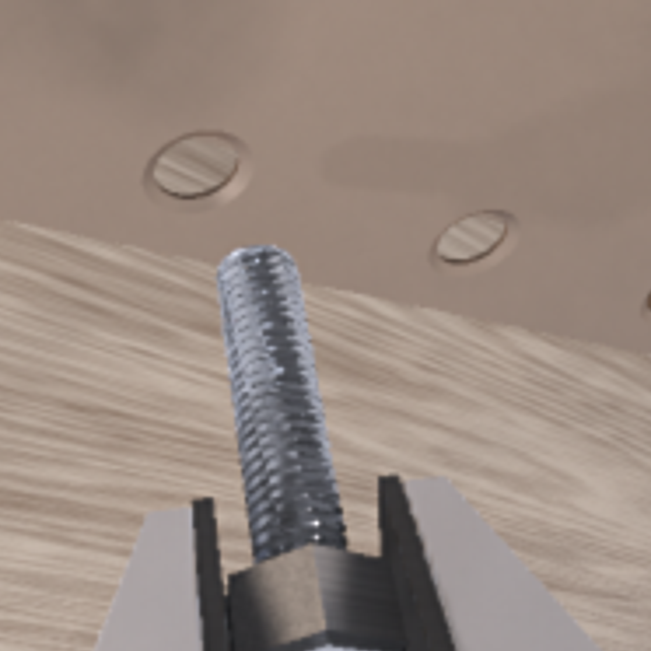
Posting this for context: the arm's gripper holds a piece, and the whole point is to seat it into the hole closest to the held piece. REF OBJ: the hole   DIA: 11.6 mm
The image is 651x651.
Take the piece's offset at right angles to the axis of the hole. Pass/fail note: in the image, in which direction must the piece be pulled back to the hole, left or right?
Left
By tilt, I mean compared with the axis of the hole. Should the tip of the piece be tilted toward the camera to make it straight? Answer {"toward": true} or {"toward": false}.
{"toward": true}
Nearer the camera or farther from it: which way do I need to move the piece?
Farther from it.
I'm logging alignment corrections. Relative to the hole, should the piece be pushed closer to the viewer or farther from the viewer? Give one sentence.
It should be pushed farther from the viewer.
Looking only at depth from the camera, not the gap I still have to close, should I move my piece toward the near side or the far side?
Toward the far side.
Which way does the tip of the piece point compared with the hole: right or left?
Right
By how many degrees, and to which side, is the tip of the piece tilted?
7° to the right
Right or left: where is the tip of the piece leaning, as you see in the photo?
right
